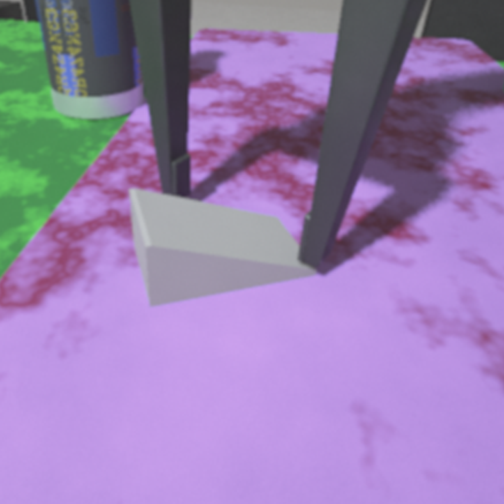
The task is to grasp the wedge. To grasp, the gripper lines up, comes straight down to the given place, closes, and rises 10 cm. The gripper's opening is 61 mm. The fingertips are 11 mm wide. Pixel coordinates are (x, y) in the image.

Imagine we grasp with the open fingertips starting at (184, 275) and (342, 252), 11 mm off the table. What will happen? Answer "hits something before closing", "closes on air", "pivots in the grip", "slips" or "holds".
hits something before closing
